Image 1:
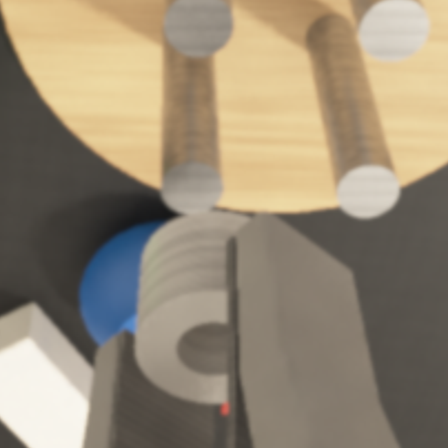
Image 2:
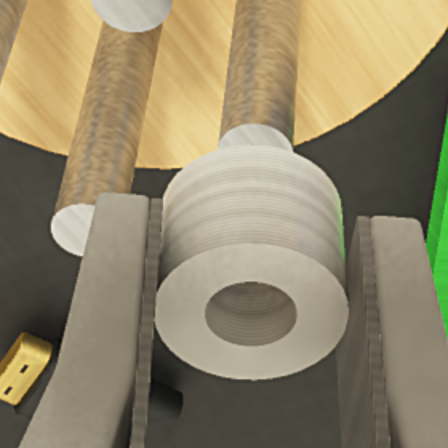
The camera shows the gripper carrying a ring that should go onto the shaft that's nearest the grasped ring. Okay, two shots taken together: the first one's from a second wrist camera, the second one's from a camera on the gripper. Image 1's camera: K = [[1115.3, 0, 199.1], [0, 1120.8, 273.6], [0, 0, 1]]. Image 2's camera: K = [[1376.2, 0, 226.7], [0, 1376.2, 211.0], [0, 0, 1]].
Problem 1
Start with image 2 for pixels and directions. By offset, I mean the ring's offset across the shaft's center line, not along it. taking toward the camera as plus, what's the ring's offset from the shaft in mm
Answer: +4.5 mm

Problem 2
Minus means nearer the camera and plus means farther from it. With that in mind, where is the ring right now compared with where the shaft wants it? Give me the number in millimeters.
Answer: -4.5 mm

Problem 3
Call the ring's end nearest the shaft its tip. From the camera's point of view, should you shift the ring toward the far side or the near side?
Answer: The far side

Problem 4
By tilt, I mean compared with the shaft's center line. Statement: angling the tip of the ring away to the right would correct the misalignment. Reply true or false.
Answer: true

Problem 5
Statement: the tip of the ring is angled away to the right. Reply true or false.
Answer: false

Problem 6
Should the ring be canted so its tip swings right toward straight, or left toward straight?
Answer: Right
